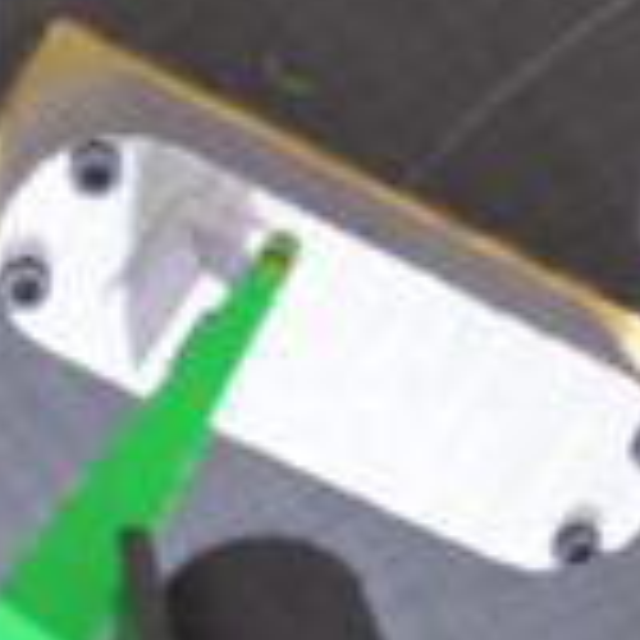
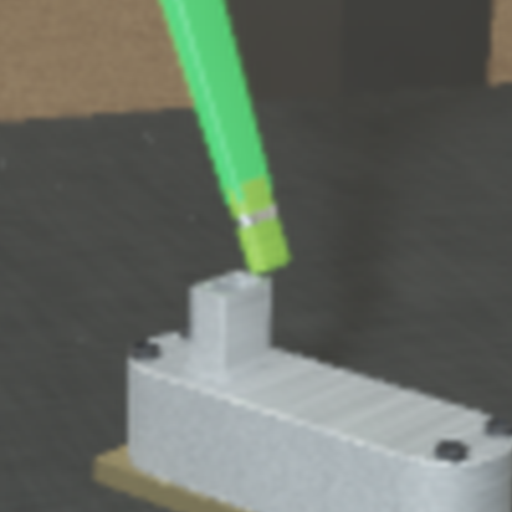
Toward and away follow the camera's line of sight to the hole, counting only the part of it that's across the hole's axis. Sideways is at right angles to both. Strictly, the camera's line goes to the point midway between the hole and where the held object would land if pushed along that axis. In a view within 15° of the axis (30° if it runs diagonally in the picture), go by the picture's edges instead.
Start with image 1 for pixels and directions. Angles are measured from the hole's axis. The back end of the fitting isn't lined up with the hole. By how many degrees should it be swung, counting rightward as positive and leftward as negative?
+15.6°
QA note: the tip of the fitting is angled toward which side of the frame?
Right
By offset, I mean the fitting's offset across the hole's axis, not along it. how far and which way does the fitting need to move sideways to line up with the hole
8.0 mm left
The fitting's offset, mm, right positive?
8.0 mm
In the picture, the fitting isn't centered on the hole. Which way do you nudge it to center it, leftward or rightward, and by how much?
Leftward, 8.0 mm
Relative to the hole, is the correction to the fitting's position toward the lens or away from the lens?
Away from the lens
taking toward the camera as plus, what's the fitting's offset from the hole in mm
+6.4 mm
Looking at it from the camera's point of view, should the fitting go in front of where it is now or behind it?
behind
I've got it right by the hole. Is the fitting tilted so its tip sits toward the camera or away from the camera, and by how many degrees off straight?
Tip away from the camera, 16.1°
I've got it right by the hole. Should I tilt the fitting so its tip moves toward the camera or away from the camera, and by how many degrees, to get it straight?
Tip toward the camera, 16.1°
